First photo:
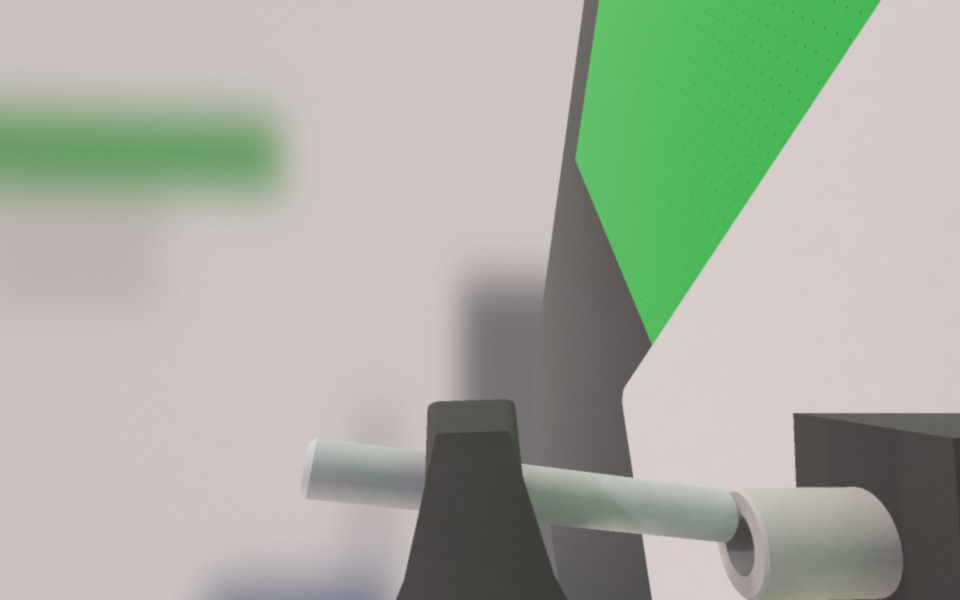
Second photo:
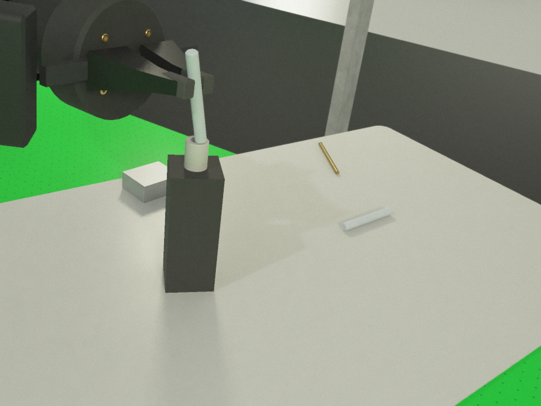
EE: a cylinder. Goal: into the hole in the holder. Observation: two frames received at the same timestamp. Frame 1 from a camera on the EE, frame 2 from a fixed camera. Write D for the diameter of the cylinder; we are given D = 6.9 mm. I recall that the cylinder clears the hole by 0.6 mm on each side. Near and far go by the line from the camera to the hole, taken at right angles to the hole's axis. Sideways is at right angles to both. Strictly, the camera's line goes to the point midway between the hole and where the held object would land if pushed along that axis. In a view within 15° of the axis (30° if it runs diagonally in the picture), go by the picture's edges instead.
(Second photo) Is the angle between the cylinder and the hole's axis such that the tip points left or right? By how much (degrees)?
right, 8°
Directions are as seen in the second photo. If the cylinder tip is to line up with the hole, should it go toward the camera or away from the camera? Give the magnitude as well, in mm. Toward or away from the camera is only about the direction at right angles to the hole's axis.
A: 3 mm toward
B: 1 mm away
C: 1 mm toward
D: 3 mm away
D
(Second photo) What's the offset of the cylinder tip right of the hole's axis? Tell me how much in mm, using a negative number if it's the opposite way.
2
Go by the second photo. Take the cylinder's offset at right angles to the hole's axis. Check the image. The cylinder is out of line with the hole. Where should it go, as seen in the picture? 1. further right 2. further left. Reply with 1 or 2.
2
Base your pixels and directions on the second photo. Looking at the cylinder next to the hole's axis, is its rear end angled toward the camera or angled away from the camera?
toward
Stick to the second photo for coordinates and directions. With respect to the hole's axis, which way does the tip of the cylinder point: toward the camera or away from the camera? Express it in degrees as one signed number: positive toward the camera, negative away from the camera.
-10
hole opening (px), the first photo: (738, 542)
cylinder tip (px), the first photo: (726, 516)
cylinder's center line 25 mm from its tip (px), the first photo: (556, 496)
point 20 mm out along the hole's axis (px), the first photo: (591, 545)
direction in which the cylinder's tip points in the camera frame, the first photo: [0.96, 0.18, 0.22]
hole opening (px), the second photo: (197, 140)
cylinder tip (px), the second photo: (200, 141)
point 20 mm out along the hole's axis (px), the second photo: (199, 108)
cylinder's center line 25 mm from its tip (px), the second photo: (197, 103)
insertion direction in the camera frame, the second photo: [-0.13, 0.86, 0.49]
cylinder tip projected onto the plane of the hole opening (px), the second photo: (200, 142)
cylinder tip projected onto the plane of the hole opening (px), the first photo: (732, 516)
